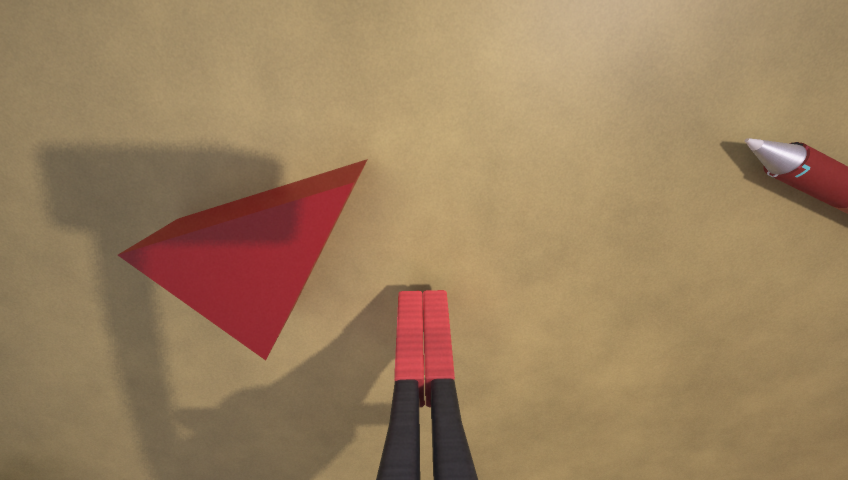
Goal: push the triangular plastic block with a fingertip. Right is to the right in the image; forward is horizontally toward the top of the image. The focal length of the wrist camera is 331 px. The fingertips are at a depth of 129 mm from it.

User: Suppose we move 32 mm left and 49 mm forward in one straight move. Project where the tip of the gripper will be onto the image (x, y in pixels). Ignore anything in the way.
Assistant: [323, 185]

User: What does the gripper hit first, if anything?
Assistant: The triangular plastic block
